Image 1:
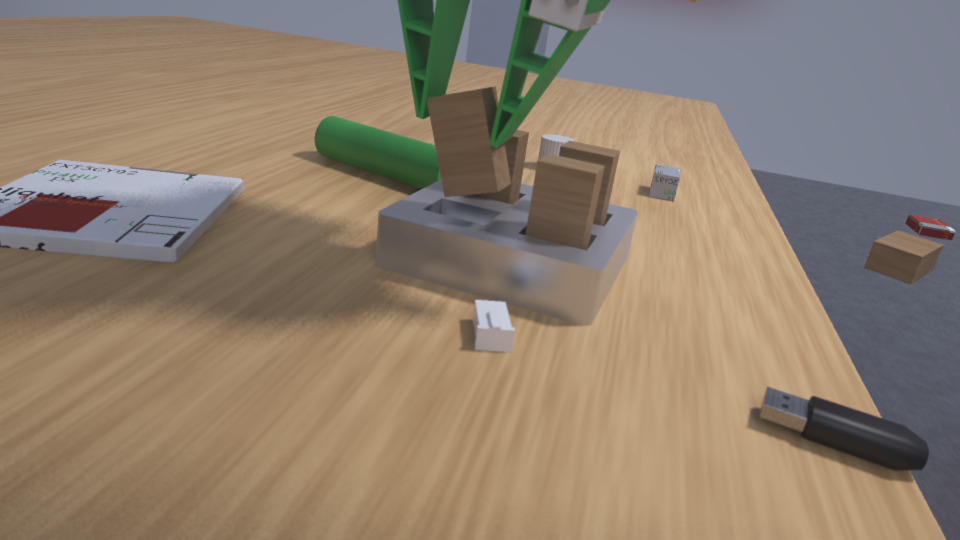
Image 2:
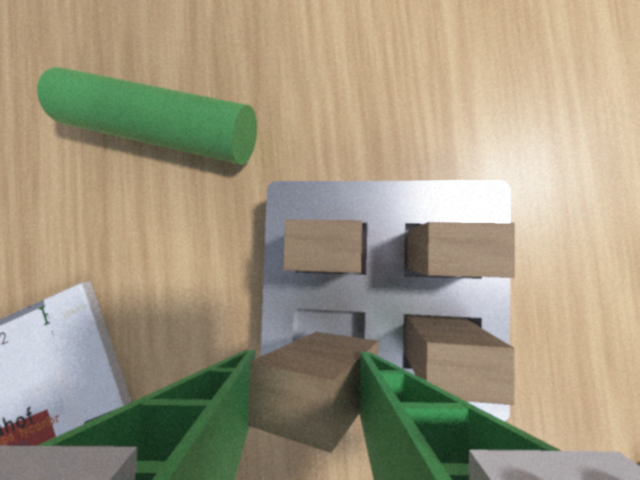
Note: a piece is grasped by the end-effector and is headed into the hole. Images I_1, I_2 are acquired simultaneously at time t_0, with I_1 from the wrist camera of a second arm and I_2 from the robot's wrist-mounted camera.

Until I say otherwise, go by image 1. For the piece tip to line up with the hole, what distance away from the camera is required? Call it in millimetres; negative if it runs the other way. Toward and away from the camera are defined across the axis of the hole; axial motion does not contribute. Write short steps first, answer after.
Image 1: tip at [478, 190], hole at [462, 211]
Image 2: tip at [345, 358], hole at [328, 336]
Let g be the gap along the axis, d the offset away from image 1's camera, and s the offset to the right in image 1
s ≈ 5.1 mm
In image 1 it looks 8.6 mm out along the axis: 0.95 g + 0.31 d = 8.6
In image 2 it looks 4.5 mm out along the axis: 0.27 g - 0.75 d - 0.6 s = 4.5
Solving: g = 11.0 mm, d = -6.1 mm
Answer: +6.1
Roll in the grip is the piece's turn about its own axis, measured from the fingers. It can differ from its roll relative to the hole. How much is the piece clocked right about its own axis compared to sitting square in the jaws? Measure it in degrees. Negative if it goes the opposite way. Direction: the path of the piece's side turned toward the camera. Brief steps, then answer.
Across its tip, its midline runs from [452, 193] to [504, 188]
Square in the fingers, that would run from [452, 193] to [504, 187]
So it's rolled about 1° left
Answer: -1
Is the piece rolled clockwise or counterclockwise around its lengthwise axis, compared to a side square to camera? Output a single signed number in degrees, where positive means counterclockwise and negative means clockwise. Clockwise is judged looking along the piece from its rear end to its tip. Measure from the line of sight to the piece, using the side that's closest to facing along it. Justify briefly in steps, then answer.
Across its tip, its midline runs from [452, 193] to [504, 188]
Square to the camera, that would run from [449, 195] to [506, 185]
So it's rolled about 23° clockwise
Answer: -23
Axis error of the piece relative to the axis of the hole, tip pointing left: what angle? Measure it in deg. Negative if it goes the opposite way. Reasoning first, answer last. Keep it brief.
Tip at [478, 190]
30 mm back along its center line: [464, 112]
If it were straight, that would be at [487, 113]
The difference has a component of 23.0 px left
At about 2.66 px/mm, that's 23.0 / 2.66 = 8.6 mm
Its rear end leans asin(8.6 / 30) = 17° that way, so its tip points right
Answer: -17
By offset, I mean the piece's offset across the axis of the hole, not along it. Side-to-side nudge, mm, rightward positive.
-5.1 mm
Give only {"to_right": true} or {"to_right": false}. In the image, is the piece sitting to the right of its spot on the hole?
{"to_right": true}
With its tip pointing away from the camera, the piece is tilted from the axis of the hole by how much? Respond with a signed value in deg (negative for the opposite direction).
-7
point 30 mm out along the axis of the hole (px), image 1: [471, 137]
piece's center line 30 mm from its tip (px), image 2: [302, 391]
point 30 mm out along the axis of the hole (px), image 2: [318, 364]
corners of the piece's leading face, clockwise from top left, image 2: [316, 331], [379, 340], [377, 388], [314, 374]
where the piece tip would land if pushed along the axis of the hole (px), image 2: [346, 348]
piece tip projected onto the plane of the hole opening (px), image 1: [474, 217]
